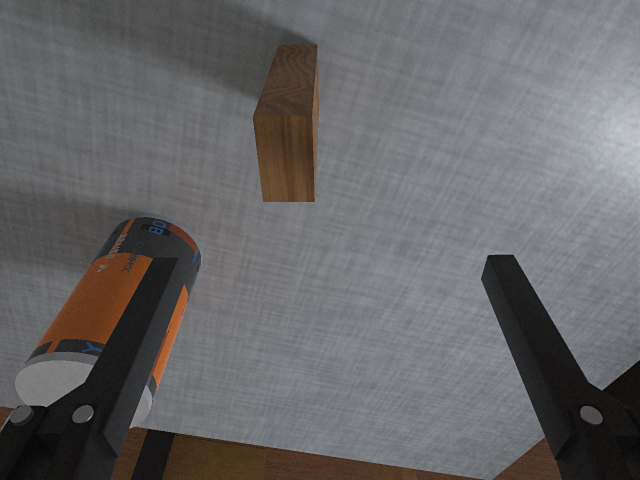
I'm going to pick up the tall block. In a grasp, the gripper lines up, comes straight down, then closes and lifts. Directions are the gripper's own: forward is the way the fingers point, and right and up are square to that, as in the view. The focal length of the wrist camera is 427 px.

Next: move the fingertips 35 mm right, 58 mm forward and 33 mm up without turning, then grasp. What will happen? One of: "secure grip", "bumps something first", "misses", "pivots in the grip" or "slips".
bumps something first

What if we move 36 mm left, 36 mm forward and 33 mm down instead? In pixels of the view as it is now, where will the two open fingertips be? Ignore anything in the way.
(144, 271) and (371, 269)

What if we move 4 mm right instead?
(191, 269) and (494, 267)

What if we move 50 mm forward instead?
(211, 196) and (452, 193)

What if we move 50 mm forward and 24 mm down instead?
(220, 238) and (443, 236)
